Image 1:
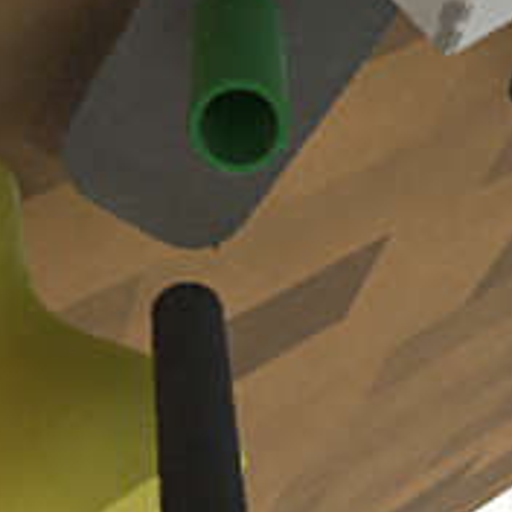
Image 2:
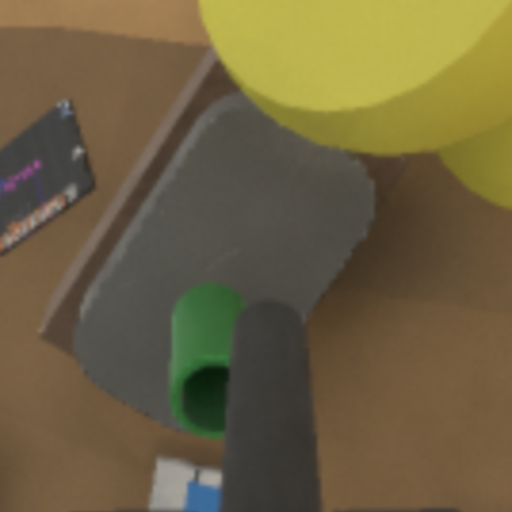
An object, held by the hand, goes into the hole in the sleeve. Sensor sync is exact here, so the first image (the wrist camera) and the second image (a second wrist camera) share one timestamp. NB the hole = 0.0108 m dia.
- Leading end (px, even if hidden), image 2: [269, 333]
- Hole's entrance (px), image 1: [238, 127]
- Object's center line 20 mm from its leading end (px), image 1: [194, 401]
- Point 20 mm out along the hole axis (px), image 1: [239, 204]
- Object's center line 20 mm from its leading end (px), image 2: [269, 399]
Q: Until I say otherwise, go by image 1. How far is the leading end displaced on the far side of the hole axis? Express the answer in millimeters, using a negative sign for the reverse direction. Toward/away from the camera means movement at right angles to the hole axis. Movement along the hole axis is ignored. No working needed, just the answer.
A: 17.0
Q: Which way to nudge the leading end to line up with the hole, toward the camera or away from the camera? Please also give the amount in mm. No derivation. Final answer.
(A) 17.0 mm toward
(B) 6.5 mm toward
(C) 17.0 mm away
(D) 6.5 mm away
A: A
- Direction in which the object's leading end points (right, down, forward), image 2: [0.08, -0.25, 0.97]
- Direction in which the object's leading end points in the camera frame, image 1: [-0.05, -0.70, 0.71]
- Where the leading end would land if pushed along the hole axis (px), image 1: [189, 241]
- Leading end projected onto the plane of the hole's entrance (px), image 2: [261, 289]
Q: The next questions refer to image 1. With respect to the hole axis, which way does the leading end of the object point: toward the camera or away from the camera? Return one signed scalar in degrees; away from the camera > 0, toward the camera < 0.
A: 0
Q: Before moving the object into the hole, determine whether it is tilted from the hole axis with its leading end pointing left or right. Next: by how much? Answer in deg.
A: 4° left
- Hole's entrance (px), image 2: [215, 398]
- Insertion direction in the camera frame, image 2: [0.01, -0.24, 0.97]
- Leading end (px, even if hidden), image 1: [186, 309]
